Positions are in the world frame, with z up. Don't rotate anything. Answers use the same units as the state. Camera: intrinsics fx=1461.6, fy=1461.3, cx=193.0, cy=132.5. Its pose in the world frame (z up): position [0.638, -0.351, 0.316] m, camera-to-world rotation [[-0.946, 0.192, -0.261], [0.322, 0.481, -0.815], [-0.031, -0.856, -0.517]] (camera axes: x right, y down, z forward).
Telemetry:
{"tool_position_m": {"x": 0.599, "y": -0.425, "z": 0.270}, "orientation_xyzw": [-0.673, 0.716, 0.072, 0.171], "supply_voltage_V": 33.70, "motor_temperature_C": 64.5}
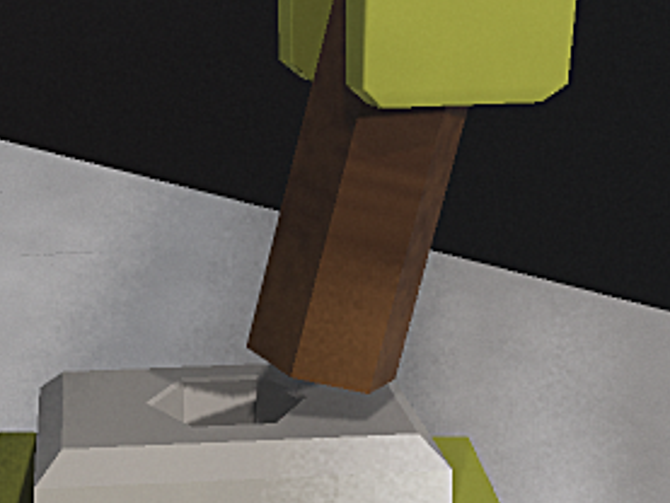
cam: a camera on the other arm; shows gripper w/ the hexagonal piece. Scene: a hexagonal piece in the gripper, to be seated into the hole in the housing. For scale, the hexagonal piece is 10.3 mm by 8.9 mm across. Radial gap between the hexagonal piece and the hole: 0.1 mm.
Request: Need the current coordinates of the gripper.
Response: {"x": 0.599, "y": -0.425, "z": 0.270}
